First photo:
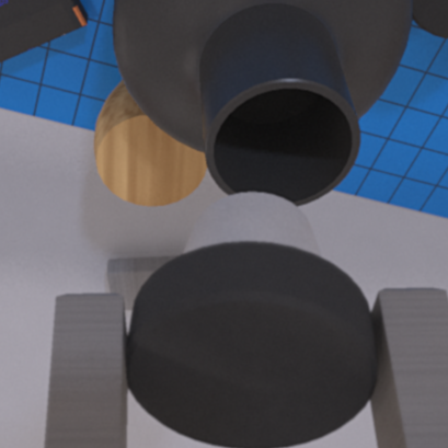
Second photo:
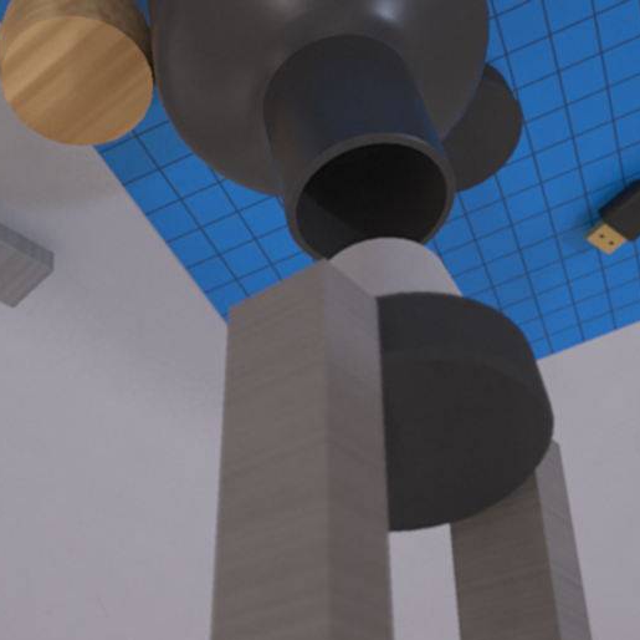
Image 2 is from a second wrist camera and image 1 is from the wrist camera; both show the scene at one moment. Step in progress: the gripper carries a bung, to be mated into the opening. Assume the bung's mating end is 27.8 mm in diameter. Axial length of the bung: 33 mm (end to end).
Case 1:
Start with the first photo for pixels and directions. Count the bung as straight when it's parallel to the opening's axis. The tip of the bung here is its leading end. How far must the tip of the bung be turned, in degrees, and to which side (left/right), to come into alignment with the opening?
5.9 degrees, left

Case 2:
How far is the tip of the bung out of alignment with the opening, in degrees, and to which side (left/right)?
5.9 degrees, right

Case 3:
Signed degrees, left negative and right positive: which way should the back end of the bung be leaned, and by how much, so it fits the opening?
+5.9°

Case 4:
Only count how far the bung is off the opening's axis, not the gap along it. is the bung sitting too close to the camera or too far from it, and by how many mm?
too close to the camera, 2.3 mm

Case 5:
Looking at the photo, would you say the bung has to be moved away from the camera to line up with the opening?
Yes

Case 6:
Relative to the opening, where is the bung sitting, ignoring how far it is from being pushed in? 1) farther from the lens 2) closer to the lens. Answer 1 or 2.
2

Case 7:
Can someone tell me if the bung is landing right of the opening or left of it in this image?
It's landing left of it.

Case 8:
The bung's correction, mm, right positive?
8.3 mm

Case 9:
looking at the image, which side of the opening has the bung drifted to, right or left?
left
